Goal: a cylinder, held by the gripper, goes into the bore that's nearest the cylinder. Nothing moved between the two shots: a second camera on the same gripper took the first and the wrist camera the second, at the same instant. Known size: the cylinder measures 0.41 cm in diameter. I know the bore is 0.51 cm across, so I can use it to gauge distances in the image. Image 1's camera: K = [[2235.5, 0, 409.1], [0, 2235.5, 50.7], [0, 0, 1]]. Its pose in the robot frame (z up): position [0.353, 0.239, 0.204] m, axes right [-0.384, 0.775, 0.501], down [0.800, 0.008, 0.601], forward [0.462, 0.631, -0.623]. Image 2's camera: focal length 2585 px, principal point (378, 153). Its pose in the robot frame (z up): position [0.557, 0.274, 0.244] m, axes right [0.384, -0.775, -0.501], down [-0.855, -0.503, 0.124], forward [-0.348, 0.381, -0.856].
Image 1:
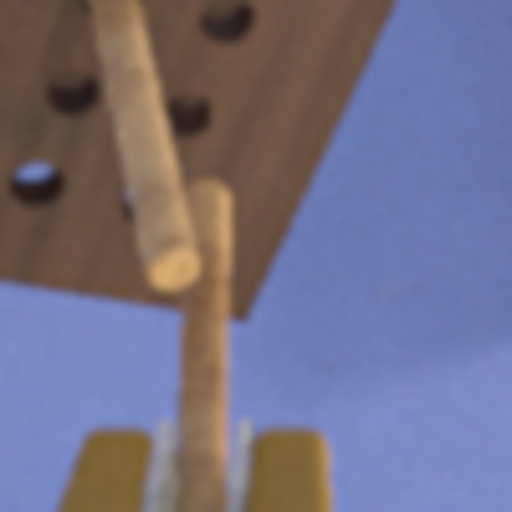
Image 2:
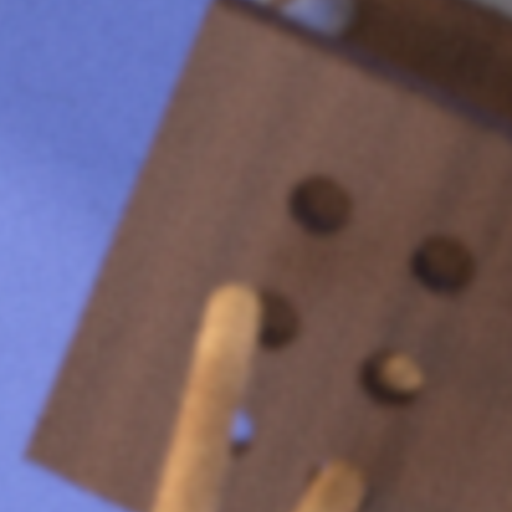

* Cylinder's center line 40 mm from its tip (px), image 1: (201, 457)
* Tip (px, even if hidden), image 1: (207, 196)
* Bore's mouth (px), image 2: (269, 321)
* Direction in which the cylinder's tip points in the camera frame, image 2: [0.07, -0.42, 0.90]

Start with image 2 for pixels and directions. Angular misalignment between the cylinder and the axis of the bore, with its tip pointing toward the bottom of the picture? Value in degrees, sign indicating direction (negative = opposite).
-8

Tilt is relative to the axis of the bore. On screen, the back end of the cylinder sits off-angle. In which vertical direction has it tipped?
Down
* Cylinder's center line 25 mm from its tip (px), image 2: (195, 470)

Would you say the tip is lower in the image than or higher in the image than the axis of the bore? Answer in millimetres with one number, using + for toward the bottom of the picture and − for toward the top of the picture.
-4
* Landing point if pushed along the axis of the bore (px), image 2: (261, 277)
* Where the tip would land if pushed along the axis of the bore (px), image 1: (195, 148)
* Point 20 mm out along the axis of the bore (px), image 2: (200, 409)

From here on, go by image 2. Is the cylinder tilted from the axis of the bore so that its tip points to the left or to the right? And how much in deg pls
Left, 9°

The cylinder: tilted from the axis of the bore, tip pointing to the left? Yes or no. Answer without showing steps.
Yes
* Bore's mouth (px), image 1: (186, 117)
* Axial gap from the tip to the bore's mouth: 7 mm
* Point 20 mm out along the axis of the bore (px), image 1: (219, 250)
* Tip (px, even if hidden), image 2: (236, 306)
